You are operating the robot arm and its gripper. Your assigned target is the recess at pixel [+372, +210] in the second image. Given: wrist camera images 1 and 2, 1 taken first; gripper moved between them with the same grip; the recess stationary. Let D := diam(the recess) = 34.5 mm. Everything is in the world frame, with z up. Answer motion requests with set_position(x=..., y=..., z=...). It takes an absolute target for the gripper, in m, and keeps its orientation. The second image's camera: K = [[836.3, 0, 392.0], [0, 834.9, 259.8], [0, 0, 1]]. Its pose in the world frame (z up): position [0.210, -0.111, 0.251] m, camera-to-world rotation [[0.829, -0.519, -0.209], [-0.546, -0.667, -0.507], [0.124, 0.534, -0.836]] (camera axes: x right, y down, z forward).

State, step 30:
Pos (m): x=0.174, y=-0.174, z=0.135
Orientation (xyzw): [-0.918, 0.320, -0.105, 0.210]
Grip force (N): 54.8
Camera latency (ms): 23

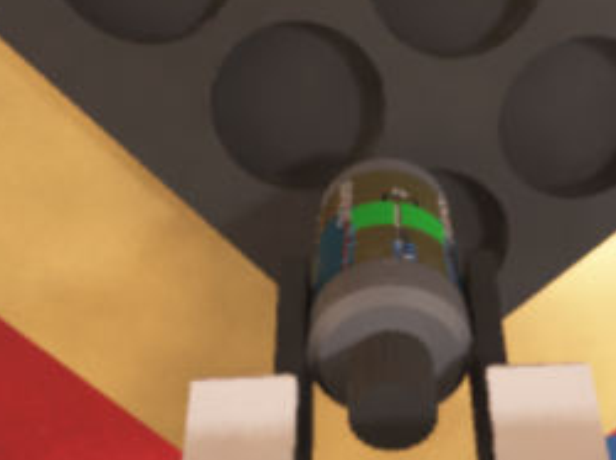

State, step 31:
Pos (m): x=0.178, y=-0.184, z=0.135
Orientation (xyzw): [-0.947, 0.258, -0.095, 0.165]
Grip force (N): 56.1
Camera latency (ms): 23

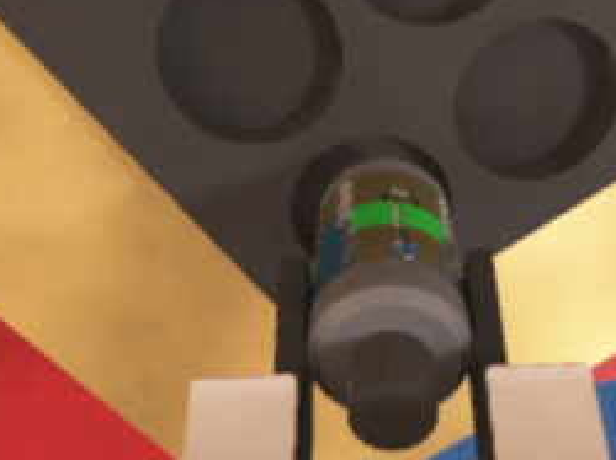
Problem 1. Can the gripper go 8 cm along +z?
set_position(x=0.178, y=-0.184, z=0.215)
